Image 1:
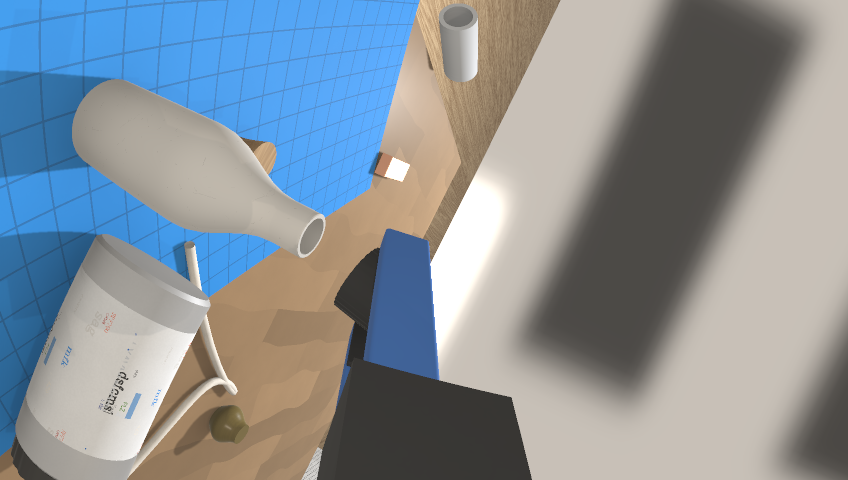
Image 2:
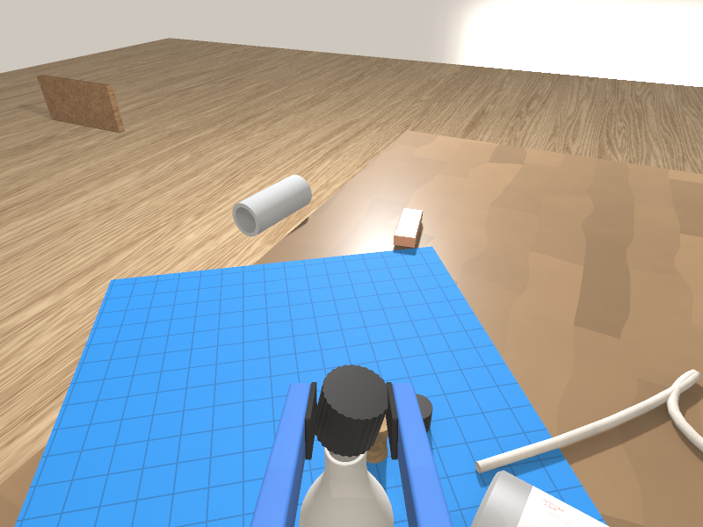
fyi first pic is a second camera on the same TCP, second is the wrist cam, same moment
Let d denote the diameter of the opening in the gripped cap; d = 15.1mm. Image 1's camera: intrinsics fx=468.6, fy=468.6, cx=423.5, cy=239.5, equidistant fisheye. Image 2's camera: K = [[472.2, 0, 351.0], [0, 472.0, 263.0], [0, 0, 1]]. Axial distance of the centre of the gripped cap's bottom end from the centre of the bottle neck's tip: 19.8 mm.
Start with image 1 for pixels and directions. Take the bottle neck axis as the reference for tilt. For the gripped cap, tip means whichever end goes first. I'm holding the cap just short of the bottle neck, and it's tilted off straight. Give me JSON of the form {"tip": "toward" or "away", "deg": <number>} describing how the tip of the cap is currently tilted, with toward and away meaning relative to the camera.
{"tip": "toward", "deg": 6}
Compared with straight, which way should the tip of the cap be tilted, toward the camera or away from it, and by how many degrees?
Away from the camera, 6°
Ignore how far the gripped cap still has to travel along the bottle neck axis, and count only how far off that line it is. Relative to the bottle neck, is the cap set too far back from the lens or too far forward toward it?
Too far forward toward the lens, 6.5 mm.
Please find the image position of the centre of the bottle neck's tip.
x=311, y=236
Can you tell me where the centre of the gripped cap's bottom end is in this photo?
x=357, y=276
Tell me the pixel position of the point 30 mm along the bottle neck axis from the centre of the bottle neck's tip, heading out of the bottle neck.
x=402, y=284
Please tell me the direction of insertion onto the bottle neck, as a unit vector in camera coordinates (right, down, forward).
[-0.88, -0.43, 0.21]
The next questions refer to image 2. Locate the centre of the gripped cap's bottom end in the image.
x=345, y=427
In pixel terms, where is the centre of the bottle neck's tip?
x=345, y=446
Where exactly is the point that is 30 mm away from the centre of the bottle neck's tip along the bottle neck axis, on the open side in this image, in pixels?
x=344, y=383
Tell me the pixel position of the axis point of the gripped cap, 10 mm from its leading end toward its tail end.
x=352, y=405
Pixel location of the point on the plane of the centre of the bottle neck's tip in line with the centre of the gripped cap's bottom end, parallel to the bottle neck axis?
x=345, y=467
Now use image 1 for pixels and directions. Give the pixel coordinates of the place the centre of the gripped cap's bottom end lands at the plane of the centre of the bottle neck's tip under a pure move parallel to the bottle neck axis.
x=296, y=243
